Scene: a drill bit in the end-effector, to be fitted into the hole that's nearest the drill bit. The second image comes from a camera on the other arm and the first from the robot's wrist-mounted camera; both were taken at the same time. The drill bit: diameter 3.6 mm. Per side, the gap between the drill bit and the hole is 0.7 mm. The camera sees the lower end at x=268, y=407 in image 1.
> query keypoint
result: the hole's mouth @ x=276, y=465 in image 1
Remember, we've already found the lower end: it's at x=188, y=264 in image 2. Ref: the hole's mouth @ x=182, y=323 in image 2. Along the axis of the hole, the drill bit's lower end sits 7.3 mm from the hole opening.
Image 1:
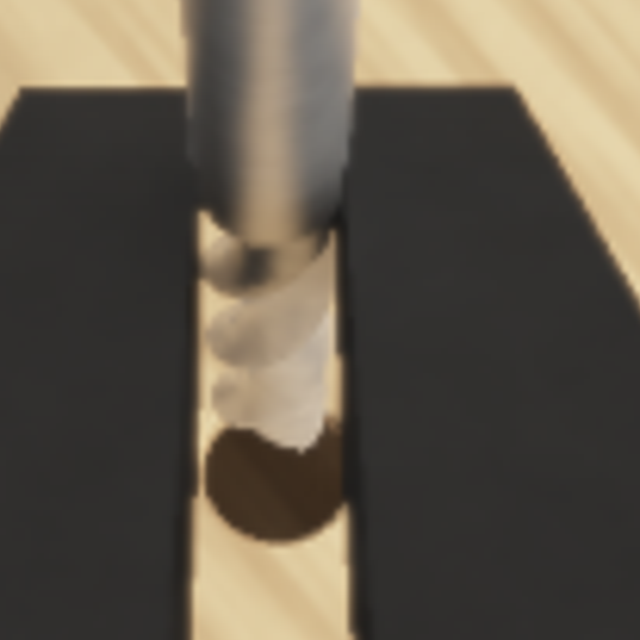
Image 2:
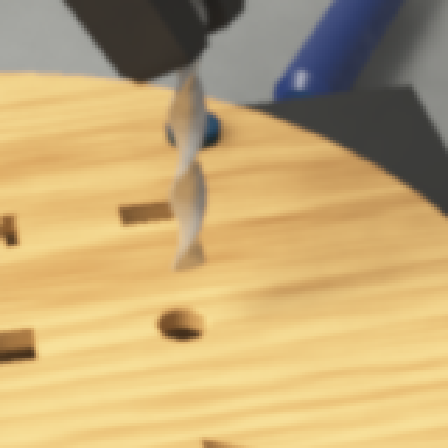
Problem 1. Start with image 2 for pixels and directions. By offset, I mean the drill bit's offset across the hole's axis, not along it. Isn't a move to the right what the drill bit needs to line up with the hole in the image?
No

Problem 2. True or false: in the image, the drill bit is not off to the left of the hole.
True
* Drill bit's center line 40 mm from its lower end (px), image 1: x=269, y=48
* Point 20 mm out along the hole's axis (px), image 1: x=277, y=342
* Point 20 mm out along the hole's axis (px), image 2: x=180, y=153
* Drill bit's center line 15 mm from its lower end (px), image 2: x=187, y=131
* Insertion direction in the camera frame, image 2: [0.05, 0.76, 0.64]
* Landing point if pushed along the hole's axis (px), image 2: x=189, y=323
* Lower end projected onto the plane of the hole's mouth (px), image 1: x=269, y=449

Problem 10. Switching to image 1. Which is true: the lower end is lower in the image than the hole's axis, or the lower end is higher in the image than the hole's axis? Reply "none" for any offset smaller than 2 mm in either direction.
none
